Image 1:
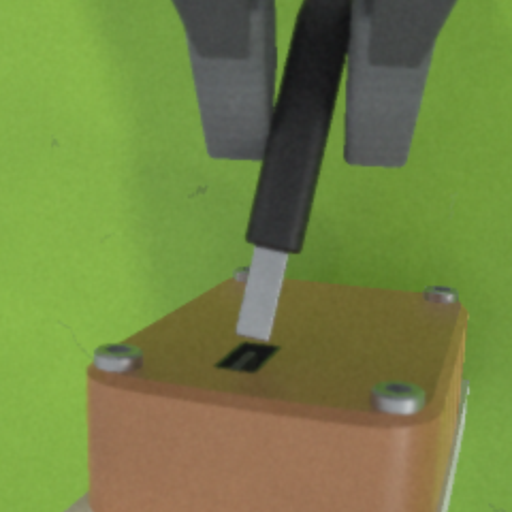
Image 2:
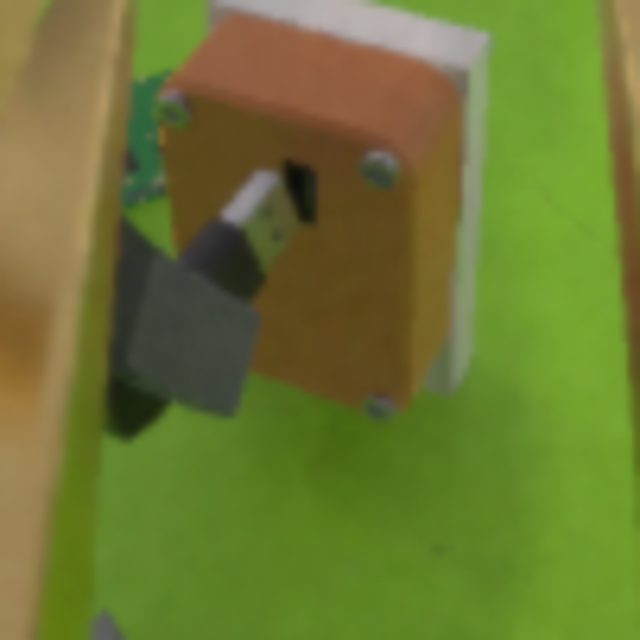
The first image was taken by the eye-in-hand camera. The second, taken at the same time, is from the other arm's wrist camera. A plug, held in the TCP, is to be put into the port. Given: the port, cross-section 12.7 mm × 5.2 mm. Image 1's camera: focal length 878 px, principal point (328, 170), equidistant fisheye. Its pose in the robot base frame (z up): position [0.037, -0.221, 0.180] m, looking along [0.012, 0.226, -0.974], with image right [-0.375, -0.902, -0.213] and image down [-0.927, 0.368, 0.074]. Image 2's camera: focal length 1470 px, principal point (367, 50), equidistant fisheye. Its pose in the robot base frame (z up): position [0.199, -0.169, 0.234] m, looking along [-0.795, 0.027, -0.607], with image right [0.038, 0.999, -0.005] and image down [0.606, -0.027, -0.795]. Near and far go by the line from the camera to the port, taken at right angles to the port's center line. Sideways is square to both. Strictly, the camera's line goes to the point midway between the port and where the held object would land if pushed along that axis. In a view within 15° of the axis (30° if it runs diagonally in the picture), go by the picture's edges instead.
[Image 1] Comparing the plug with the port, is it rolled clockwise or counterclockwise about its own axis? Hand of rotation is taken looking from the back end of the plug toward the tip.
counterclockwise
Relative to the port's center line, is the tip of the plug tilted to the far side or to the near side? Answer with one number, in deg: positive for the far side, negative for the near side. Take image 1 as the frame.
-6
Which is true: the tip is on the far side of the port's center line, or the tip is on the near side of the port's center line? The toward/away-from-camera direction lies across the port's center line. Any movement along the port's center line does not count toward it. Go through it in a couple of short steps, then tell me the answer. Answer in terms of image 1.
Image 1: tip at (254, 331), port at (248, 356)
Image 2: tip at (280, 197), port at (300, 193)
Let g be the gap along the axis, d the offset away from image 1's camera, and s the offset to the right in image 1
s ≈ 0.6 mm
In image 1 it looks 3.4 mm out along the axis: 0.95 g + 0.3 d = 3.4
In image 2 it looks -2.2 mm across the axis (right is positive): 0.68 d - 0.73 s = -2.2
Solving: g = 4.4 mm, d = -2.6 mm
Answer: near side
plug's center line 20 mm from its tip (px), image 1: (286, 188)
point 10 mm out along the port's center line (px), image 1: (251, 287)
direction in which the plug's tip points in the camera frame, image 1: [-0.22, 0.97, -0.04]
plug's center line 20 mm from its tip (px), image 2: (211, 284)
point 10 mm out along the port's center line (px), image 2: (273, 231)
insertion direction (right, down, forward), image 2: [0.41, -0.56, 0.73]
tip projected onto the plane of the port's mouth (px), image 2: (292, 180)
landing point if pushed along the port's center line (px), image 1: (252, 362)
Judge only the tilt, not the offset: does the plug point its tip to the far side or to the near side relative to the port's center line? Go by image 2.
near side
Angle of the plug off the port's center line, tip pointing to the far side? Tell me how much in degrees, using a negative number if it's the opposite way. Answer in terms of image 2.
-12
